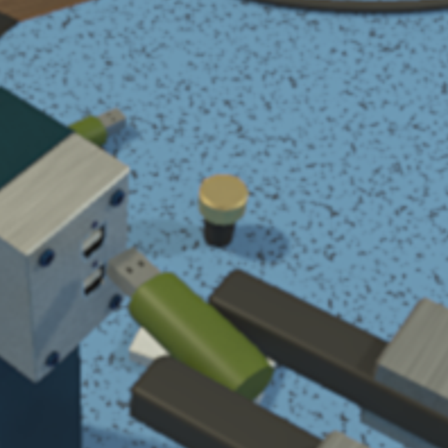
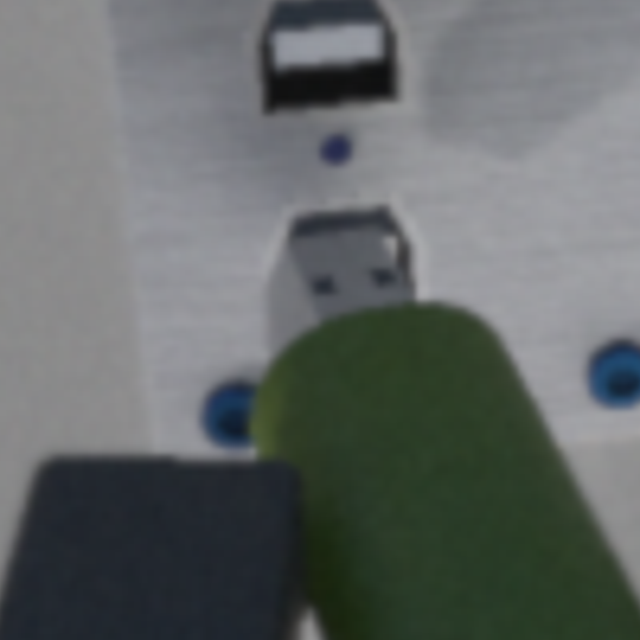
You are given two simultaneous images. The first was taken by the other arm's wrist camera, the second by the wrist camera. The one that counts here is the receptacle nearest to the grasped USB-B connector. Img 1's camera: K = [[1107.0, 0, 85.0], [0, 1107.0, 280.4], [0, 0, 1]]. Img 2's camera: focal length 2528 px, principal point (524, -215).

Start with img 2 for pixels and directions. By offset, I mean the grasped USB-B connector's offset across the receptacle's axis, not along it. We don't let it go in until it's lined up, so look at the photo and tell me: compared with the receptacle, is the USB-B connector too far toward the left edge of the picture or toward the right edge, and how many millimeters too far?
Toward the left edge, 1.0 mm

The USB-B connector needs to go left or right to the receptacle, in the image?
Right

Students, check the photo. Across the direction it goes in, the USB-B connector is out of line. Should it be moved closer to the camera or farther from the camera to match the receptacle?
Farther

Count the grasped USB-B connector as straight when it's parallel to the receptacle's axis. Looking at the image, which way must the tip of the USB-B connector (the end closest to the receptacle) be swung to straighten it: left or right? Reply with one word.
right
